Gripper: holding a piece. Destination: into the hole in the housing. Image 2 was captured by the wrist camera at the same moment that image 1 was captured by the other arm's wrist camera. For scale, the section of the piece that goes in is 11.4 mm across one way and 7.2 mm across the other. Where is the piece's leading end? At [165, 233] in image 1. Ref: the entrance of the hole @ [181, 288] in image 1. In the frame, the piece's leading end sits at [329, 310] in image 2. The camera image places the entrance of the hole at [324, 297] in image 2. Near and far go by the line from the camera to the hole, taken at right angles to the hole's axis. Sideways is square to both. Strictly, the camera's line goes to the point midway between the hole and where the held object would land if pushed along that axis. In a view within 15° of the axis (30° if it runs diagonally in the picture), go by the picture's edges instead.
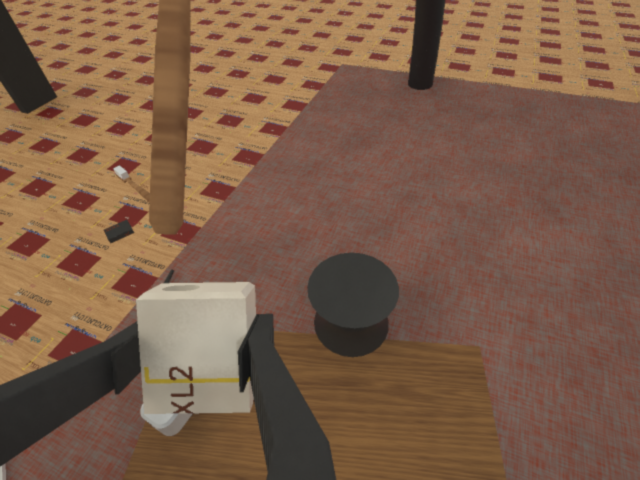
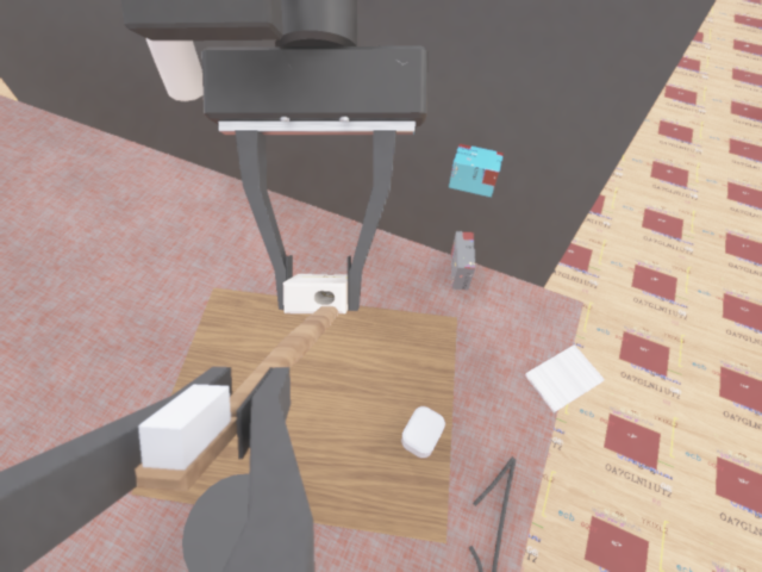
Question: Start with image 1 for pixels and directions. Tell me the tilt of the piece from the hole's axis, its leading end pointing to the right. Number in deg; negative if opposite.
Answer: -5

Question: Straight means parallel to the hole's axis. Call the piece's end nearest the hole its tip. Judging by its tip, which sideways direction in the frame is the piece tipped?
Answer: Left

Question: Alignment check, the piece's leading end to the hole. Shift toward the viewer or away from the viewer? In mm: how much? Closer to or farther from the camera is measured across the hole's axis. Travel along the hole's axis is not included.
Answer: 5 mm toward

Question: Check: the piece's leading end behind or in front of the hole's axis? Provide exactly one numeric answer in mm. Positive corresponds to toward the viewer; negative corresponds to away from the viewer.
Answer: -5
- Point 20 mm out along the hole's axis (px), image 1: [178, 230]
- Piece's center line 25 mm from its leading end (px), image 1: [168, 161]
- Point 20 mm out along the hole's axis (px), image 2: [318, 304]
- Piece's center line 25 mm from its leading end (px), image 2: [317, 322]
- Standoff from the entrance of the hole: 19 mm
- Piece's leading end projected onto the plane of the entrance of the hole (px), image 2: [334, 303]
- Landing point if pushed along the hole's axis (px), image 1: [168, 285]

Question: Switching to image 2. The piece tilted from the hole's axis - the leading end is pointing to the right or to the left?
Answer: Right

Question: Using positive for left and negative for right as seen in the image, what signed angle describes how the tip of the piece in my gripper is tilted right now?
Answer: -5°

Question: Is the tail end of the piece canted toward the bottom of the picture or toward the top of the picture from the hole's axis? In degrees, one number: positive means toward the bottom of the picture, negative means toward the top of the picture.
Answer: +1

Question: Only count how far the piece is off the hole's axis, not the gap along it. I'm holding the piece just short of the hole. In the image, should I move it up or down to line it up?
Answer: up

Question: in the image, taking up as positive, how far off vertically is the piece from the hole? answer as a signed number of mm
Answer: -4 mm
